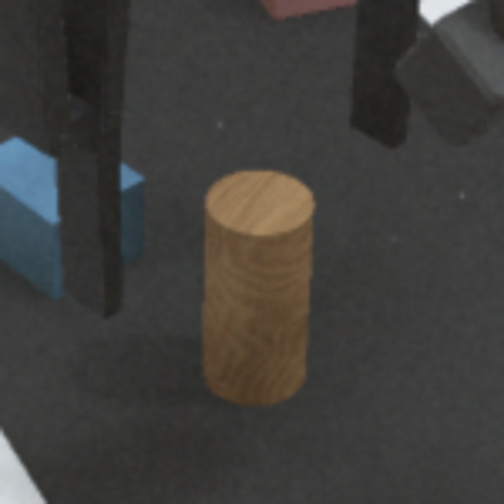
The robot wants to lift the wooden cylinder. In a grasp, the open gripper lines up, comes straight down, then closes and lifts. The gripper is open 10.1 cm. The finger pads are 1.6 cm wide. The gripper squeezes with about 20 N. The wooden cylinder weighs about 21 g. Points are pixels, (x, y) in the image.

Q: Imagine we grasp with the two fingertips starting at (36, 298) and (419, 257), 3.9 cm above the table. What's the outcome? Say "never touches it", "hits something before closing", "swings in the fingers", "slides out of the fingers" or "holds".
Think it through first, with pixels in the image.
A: Way in: clear.
The fingers overlap it by 1.8 cm from their tips.
Width at the pads: 2.7 cm
Once gripped, the pads press on it head-on.
Weight: about 21 g
Center of mass: (256, 289), 0.7 cm horizontally from the middle of where it's gripped
The pads can hold that.
Answer: holds
